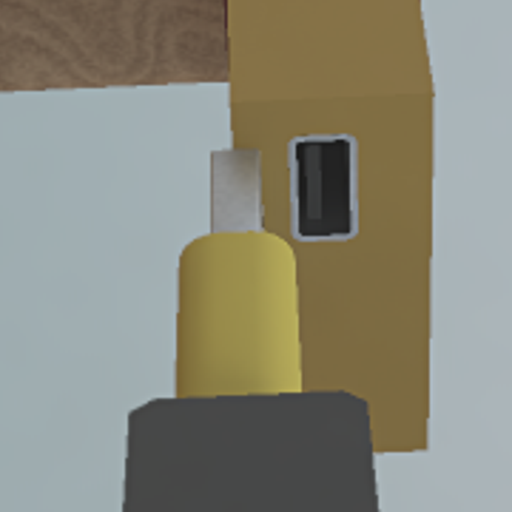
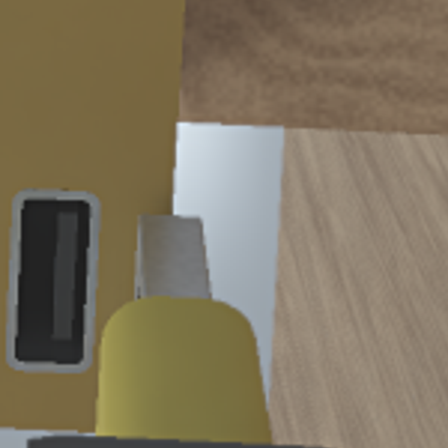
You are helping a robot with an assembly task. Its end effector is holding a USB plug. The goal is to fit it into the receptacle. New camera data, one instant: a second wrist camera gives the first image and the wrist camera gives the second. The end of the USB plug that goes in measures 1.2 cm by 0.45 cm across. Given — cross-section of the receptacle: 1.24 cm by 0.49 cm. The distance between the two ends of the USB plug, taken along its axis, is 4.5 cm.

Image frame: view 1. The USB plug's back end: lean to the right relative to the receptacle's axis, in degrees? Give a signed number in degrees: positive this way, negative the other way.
0

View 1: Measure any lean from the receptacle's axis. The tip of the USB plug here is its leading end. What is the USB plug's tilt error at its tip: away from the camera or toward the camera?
The tip is off by 4° away from the camera.

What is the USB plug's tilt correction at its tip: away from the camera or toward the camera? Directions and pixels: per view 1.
The tip needs 4° toward the camera.
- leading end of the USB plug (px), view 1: (237, 197)
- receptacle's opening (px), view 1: (323, 188)
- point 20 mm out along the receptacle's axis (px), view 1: (337, 364)
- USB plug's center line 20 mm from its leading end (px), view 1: (239, 363)
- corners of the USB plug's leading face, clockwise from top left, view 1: (210, 148), (259, 146), (264, 244), (217, 246)
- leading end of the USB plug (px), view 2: (165, 290)
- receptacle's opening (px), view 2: (52, 281)
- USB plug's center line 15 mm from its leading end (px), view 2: (177, 427)
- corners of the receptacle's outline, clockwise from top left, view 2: (22, 197), (91, 200), (82, 364), (14, 361)
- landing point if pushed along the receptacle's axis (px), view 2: (165, 286)
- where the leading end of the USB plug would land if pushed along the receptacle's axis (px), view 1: (237, 193)

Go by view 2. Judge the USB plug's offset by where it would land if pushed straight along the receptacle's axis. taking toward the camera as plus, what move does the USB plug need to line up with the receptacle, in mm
+0.6 mm

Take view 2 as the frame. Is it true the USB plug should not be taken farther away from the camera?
Yes
